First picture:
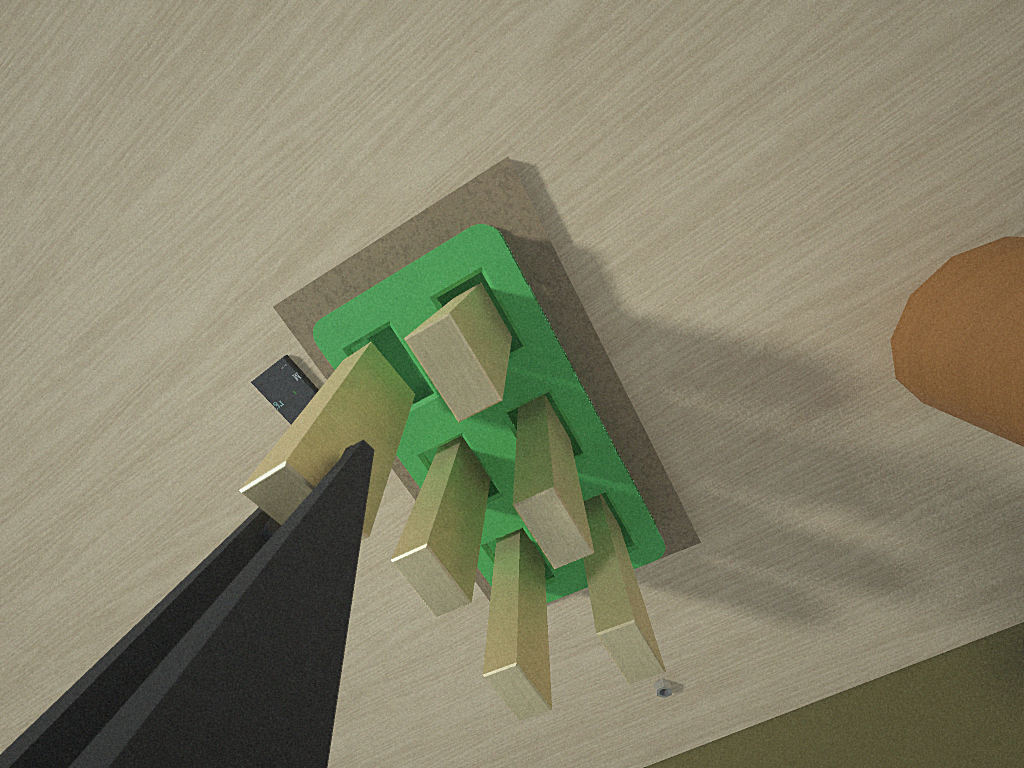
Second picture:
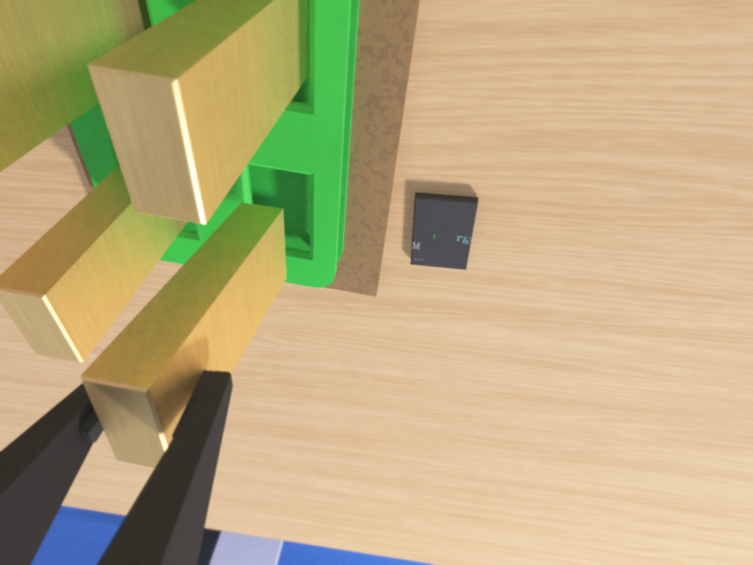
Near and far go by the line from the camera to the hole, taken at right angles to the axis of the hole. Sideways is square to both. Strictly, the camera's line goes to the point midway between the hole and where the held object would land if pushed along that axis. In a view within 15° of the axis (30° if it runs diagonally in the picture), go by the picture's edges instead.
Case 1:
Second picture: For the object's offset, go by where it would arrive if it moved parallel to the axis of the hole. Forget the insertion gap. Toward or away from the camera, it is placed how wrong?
Too far away from the camera

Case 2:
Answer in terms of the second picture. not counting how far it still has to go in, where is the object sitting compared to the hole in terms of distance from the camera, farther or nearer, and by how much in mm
farther, 2 mm

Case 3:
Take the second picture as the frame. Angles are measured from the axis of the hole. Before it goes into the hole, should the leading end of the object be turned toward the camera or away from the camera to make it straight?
toward

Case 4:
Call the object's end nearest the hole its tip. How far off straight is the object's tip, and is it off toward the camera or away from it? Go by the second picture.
7°, away from the camera

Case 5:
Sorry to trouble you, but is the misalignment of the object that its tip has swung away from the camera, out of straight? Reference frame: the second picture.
Yes

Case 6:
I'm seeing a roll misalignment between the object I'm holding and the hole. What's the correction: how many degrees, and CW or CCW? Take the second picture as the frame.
3° CW

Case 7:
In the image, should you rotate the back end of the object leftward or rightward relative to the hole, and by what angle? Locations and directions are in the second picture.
Rightward, 5°

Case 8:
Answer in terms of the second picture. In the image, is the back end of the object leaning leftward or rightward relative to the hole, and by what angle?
Leftward, 5°

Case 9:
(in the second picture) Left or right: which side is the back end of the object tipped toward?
Left
